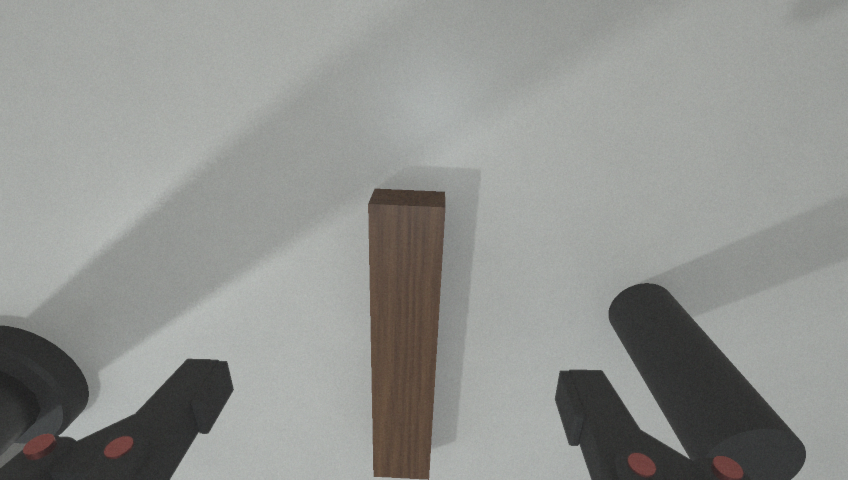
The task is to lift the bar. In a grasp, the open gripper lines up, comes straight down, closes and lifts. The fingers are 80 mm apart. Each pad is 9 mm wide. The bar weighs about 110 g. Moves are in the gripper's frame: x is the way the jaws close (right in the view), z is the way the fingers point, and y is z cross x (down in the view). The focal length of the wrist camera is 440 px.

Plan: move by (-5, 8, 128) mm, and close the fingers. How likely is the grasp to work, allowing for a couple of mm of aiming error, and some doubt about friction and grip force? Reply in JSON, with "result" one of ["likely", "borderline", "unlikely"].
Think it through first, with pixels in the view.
Open fingertips: (329, 213) and (484, 216)
Their height above the table: 20 mm
Way in: clear.
The fingers overlap it by 4 mm from their tips.
Width at the pads: 38 mm
Once gripped, the pads press on it head-on.
Weight: about 110 g
Center of mass: (405, 350), 95 mm horizontally from the middle of where it's gripped
The pads can hold that.
Answer: {"result": "likely"}

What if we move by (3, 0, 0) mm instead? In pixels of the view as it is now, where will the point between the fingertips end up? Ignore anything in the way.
(402, 379)

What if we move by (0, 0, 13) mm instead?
(397, 345)

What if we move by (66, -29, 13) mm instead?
(667, 253)

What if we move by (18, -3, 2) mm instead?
(466, 365)
